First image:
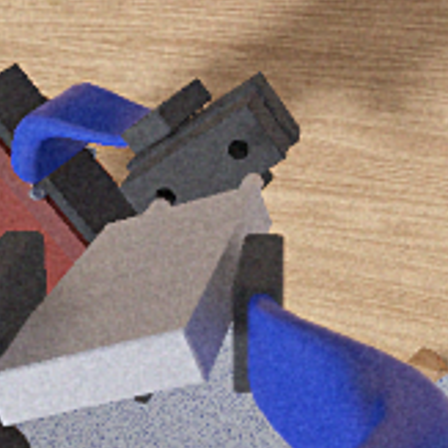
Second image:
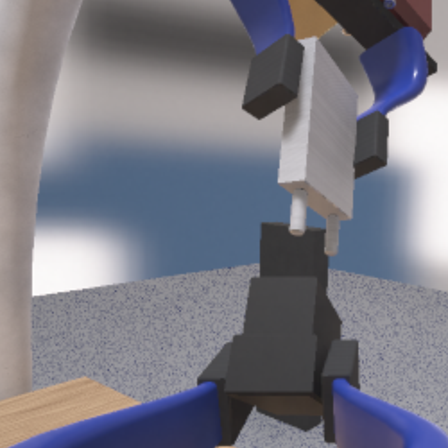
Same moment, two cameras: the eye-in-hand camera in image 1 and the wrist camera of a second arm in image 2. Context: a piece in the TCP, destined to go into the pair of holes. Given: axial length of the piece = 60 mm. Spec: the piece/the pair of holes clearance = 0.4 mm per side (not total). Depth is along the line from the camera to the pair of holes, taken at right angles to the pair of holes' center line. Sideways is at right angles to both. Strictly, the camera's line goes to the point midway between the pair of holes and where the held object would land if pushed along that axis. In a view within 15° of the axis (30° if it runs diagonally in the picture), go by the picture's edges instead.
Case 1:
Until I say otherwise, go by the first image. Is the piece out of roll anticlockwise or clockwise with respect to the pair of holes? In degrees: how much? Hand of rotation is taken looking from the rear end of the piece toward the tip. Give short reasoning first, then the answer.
Across its tip, its midline runs from (204, 185) to (210, 202)
Matched to the pair of holes, that would run from (201, 186) to (213, 201)
So it's rolled about 15° clockwise
Final answer: 15° clockwise
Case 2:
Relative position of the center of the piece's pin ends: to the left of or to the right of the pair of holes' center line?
Right
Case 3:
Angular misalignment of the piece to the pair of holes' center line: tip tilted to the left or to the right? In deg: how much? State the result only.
3° right
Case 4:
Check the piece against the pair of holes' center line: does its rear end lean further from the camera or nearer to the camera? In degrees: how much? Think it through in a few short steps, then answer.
If it were straight, the piece would be seen about 23° from end-on
It's seen about 29° from end-on
Its rear end leans 29 - 23 = 6° further from the camera, so its tip points nearer to the camera
Final answer: 6° further
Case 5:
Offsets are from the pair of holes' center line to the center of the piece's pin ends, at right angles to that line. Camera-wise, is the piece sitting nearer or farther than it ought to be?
nearer
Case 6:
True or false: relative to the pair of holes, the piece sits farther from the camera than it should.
False
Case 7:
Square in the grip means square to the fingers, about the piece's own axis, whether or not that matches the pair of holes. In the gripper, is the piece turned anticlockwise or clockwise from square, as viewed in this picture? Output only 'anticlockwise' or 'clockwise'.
anticlockwise
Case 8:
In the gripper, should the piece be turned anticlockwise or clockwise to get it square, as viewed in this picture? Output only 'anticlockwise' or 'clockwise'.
clockwise
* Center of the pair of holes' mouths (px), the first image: (201, 173)
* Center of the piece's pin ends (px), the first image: (207, 194)
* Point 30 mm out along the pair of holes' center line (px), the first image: (174, 224)
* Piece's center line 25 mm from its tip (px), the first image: (170, 253)
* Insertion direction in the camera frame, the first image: [0.00, -0.22, 0.98]
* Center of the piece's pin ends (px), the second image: (315, 244)
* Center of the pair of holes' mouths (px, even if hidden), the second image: (302, 301)
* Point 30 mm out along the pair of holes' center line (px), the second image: (312, 202)
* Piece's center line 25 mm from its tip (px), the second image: (320, 167)
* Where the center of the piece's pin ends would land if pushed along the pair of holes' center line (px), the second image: (309, 306)
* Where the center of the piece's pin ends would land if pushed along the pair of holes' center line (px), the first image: (221, 165)
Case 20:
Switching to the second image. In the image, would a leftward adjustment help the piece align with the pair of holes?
Yes
